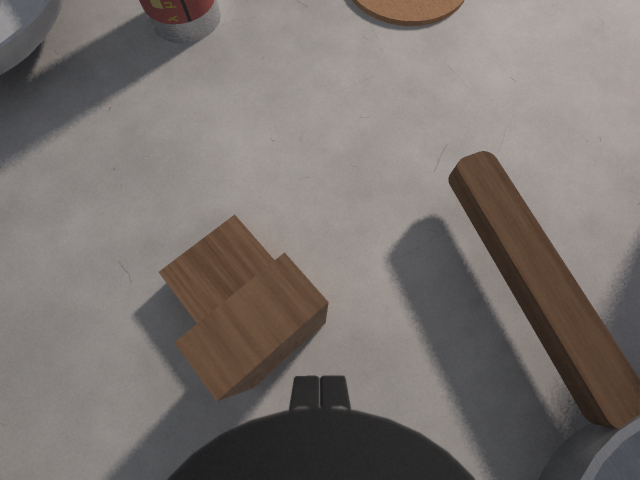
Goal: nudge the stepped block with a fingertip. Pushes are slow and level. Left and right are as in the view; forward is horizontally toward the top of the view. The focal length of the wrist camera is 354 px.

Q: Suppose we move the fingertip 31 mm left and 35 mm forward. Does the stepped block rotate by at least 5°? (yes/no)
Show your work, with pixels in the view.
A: The push goes from [319, 403] to [239, 303].
In the view, it goes mostly up.
The center of mass is at [252, 312]. Projected to the push's height, it's at [237, 300].
The push's line passes through the center of mass.
Pushing up, through the center of mass, slides it with almost no turn.
Answer: no

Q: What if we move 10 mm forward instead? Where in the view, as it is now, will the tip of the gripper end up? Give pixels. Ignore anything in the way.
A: [319, 372]

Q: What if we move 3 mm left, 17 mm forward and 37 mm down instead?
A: [313, 354]
